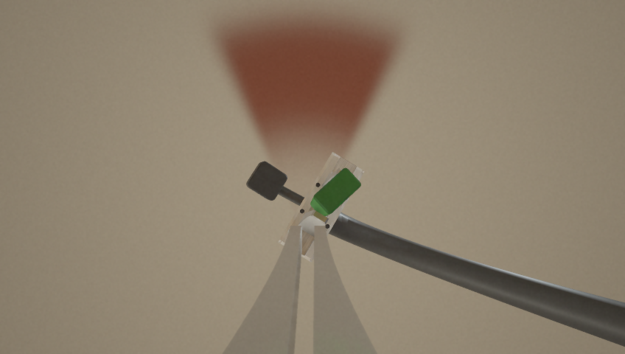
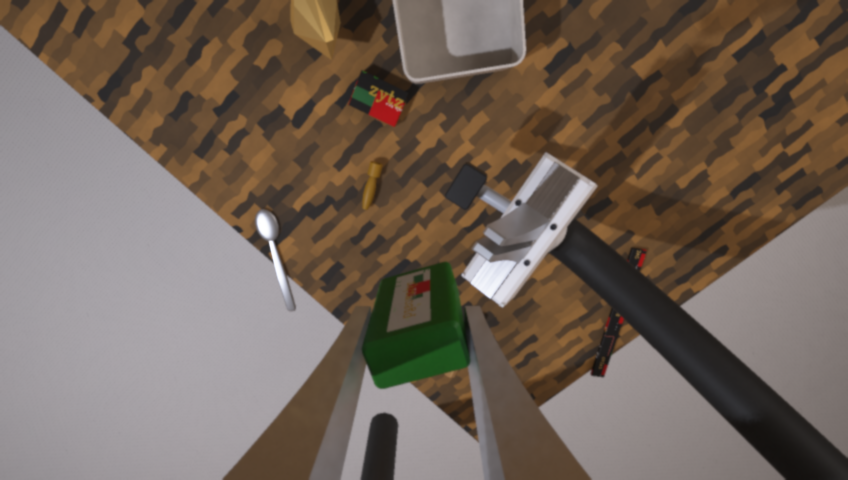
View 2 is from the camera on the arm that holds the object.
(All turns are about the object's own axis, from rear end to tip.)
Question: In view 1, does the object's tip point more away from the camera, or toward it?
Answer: Toward
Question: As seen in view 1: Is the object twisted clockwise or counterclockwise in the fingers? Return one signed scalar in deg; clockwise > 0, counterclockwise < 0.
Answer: +17
